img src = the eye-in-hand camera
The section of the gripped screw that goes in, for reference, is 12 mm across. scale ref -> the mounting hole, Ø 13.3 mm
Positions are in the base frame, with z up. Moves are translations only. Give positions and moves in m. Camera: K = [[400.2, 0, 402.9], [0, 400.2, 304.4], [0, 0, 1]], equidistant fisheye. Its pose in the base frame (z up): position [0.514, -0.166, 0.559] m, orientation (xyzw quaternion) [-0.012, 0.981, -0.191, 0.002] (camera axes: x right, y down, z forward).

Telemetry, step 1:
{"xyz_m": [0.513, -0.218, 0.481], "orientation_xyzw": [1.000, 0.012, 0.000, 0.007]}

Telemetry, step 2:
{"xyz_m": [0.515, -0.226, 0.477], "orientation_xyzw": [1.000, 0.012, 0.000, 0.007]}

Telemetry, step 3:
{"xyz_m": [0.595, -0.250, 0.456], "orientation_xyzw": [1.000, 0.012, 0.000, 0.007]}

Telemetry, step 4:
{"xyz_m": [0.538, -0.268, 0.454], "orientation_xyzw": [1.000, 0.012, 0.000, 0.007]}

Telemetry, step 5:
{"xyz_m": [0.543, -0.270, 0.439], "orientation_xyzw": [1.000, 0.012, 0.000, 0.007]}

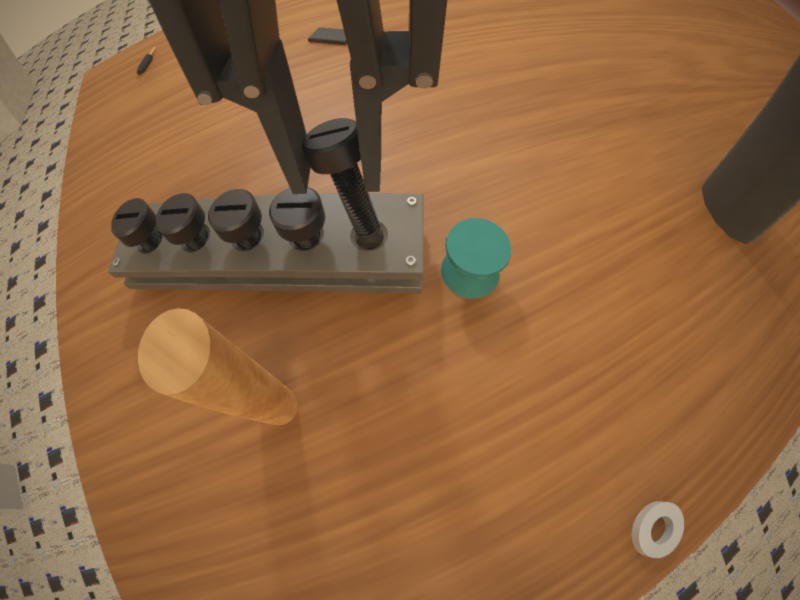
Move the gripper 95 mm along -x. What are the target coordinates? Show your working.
Now at [0.543, -0.270, 0.439]
Move by [-0.095, 0.000, 0.000]
x: 0.543 - 0.095 = 0.448
y: -0.270 + 0.000 = -0.270
z: 0.439 + 0.000 = 0.439
=> [0.448, -0.270, 0.439]
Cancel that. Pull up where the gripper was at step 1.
[0.513, -0.218, 0.481]
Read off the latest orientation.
[1.000, 0.012, 0.000, 0.007]
